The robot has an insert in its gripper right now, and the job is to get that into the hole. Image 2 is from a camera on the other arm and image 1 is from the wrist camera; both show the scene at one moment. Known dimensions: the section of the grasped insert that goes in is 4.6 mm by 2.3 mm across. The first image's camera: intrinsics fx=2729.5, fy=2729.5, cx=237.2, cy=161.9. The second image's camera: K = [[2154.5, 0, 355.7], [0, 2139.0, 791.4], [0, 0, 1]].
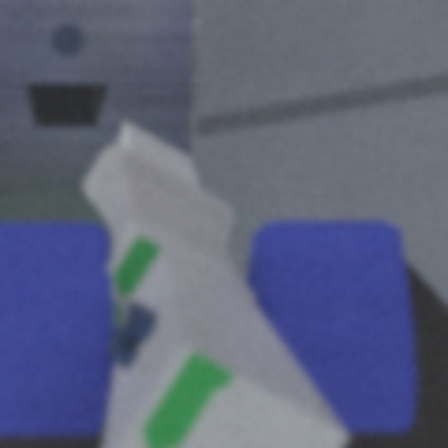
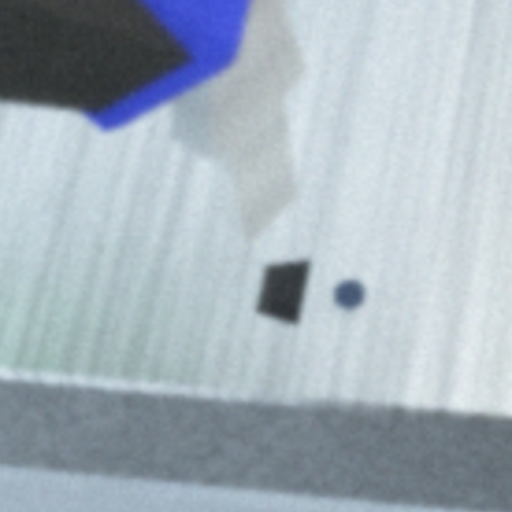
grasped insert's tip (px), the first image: (147, 154)
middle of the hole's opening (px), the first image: (66, 105)
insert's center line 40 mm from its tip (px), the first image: (211, 405)
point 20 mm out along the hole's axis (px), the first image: (82, 200)
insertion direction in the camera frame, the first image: [-0.10, -0.28, 0.95]
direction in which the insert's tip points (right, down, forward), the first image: [-0.10, -0.28, 0.95]
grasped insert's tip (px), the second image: (256, 216)
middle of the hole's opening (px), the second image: (282, 290)
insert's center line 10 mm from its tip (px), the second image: (237, 89)
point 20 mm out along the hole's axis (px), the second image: (250, 55)
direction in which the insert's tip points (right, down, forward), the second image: [0.06, 0.43, 0.90]
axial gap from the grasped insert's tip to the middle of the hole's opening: 12 mm
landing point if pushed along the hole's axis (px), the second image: (275, 345)
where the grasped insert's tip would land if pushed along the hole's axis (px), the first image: (133, 101)

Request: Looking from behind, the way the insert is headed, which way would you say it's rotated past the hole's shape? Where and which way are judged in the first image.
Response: Clockwise.

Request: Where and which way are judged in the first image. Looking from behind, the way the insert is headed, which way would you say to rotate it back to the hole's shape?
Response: Counterclockwise.

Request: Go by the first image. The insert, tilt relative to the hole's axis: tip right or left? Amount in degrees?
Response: 0°

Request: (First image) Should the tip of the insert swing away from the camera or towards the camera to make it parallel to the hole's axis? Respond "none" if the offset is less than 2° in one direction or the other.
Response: none

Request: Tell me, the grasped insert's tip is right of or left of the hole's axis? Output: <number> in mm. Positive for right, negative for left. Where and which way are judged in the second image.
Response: -1
